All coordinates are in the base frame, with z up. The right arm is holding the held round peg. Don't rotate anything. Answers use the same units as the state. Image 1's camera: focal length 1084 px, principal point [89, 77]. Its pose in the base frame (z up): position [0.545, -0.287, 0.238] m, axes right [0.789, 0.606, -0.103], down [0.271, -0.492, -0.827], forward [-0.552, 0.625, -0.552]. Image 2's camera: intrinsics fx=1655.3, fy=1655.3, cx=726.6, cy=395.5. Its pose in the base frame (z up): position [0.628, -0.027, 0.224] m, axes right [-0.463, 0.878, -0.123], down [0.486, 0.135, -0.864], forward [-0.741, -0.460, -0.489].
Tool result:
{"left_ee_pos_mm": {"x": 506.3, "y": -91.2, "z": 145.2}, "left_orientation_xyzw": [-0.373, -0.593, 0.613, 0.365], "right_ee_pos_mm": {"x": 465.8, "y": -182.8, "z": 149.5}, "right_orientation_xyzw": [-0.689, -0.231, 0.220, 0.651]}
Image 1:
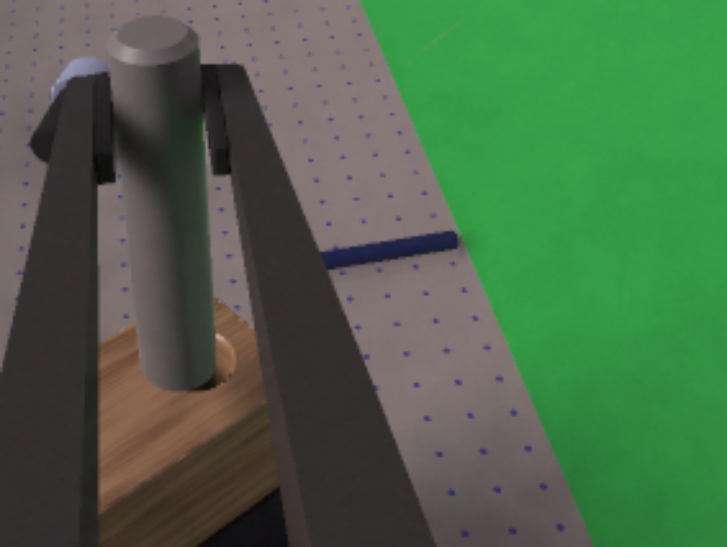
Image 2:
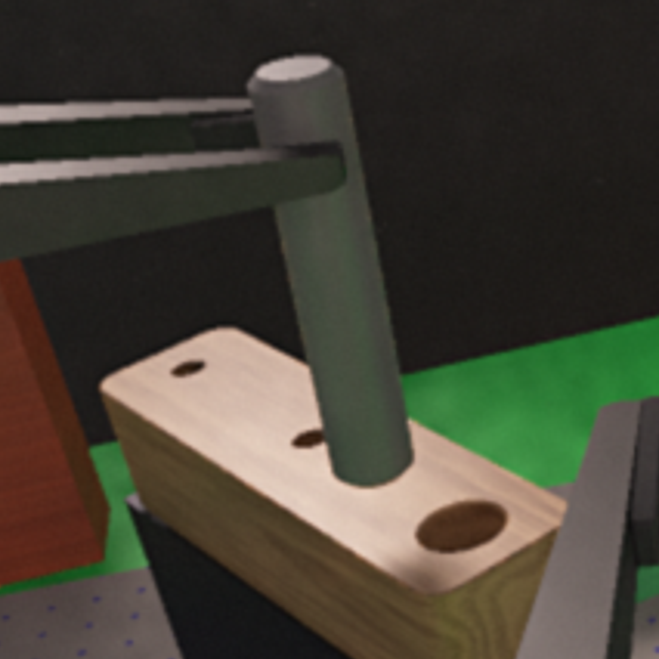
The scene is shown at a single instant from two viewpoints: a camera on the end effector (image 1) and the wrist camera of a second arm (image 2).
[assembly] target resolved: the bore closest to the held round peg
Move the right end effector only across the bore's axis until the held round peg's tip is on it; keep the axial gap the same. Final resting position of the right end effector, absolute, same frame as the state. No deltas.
{"x": 461.4, "y": -172.1, "z": 149.5}
